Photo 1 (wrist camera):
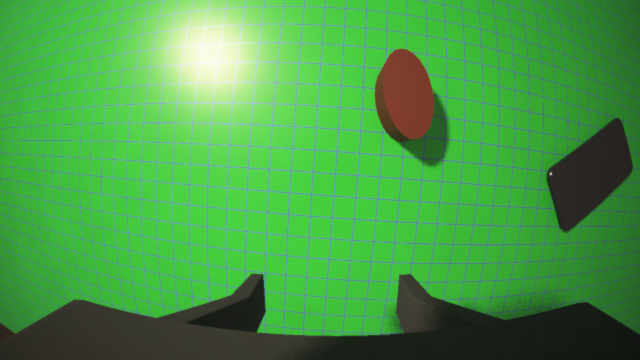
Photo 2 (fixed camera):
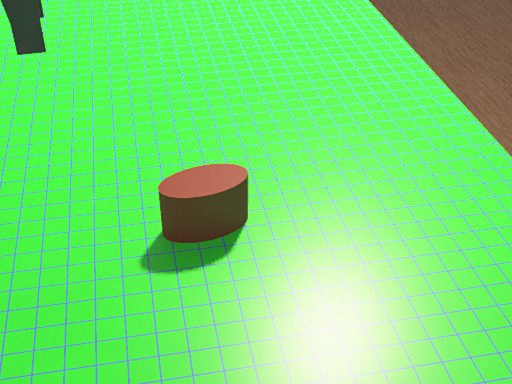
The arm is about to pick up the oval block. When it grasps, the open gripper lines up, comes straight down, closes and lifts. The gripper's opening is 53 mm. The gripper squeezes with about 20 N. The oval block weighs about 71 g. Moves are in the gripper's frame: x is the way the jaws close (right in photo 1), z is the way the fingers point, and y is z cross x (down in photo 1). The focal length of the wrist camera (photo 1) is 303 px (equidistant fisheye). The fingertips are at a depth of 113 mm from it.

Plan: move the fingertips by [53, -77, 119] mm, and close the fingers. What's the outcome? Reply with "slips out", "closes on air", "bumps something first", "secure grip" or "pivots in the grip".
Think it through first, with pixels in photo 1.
Open fingertips: [366, 126] and [433, 128]
Their height above the table: 20 mm
Way in: clear.
The fingers overlap it by 21 mm from their tips.
Width at the pads: 31 mm
Once gripped, the pads press on it about 20° from head-on.
Weight: about 71 g
Center of mass: [402, 97], 24 mm horizontally from the middle of where it's gripped
The pads can hold that.
Answer: secure grip
